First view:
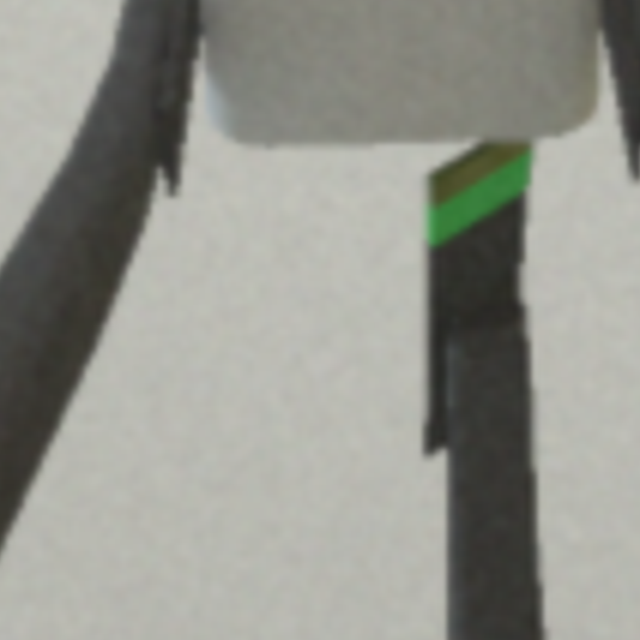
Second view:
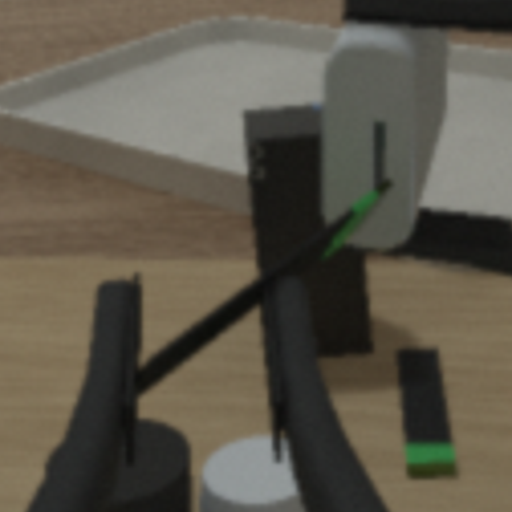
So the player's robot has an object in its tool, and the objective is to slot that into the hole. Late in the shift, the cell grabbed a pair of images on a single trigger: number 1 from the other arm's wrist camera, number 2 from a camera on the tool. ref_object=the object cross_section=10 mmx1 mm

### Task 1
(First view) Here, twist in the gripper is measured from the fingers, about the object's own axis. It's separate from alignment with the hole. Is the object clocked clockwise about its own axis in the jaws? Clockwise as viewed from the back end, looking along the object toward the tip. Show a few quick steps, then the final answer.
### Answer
Across its tip, its midline runs from [429, 179] to [532, 117]
Square in the fingers, that would run from [419, 148] to [543, 147]
So it's rolled about 32° clockwise
=> yes
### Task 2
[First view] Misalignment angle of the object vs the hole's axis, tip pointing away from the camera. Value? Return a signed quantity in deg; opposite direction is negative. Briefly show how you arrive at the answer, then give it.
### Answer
Tip at [481, 147]
20 mm back along its center line: [476, 269]
If it were straight, that would be at [483, 344]
The difference has a component of 63.0 px farther from the camera
At about 9.09 px/mm, that's 63.0 / 9.09 = 6.9 mm
Its back end leans asin(6.9 / 20) = 20° that way, so its tip points closer to the camera
=> -20
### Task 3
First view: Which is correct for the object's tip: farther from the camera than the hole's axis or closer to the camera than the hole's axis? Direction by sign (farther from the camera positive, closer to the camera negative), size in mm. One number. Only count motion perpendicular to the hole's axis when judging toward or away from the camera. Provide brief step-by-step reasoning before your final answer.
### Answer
The first view: tip at [481, 147], hole at [418, 105]
The second view: tip at [374, 204], hole at [378, 157]
Let g be the gap along the axis, d the offset away from the first view's camera, and s the offset to the right in the first view
s ≈ 5.0 mm
In the first view it looks 3.3 mm out along the axis: 0.78 g - 0.63 d + 0.01 s = 3.3
In the second view it looks 1.6 mm across the axis (right is positive): -0.94 d + 0.33 s = 1.6
Solving: g = 4.2 mm, d = 0.1 mm
=> 0.1
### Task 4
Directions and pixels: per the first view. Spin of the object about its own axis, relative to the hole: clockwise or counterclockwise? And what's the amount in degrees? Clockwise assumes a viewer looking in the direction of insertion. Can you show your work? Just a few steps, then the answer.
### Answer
Across its tip, its midline runs from [429, 179] to [532, 117]
Matched to the hole, that would run from [419, 149] to [543, 146]
So it's rolled about 31° clockwise
=> clockwise, 31°
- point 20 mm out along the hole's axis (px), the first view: [423, 305]
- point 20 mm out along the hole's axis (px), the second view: [352, 227]
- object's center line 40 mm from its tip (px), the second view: [196, 338]
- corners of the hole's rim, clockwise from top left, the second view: [374, 122], [385, 123], [383, 193], [372, 191]
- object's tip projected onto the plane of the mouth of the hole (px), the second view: [379, 190]
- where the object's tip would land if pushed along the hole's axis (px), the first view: [481, 104]
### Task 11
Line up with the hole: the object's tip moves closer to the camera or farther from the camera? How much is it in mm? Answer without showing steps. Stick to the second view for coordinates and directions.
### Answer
closer, 4.8 mm
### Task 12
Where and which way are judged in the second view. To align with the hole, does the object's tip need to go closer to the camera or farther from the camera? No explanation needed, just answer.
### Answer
closer
